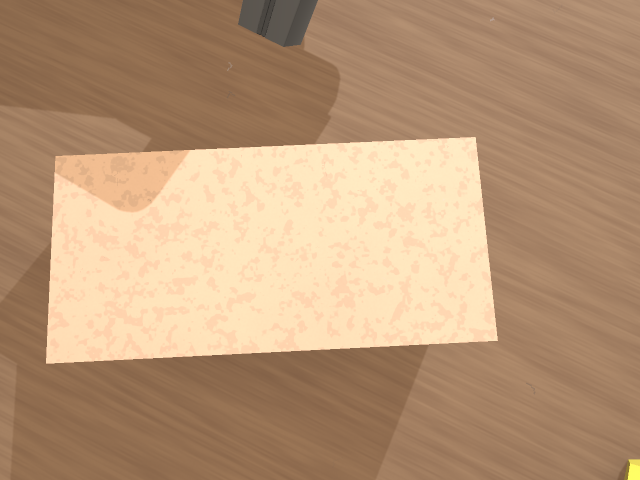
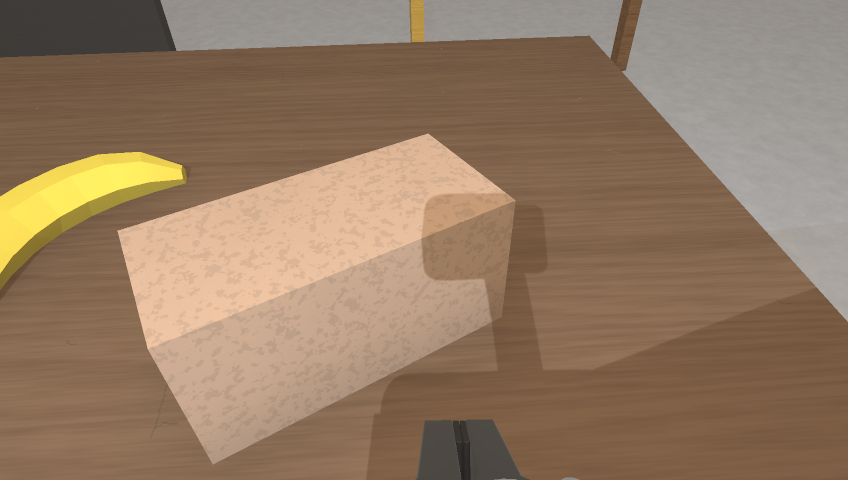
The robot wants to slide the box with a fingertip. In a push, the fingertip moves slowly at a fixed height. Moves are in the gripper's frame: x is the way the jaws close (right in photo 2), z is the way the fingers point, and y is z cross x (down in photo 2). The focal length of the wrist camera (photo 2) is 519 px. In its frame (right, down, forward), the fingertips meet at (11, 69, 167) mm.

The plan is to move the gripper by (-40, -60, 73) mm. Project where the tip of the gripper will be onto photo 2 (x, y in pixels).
(359, 259)

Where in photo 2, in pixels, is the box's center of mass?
(333, 279)

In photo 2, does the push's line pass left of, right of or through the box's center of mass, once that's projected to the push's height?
Right of it

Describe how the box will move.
It slides, and turns counterclockwise by about 20° (seen from above).

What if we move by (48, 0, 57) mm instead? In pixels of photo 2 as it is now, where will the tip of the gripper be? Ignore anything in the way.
(562, 396)

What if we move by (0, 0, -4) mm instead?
(460, 459)

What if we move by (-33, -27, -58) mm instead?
(316, 444)
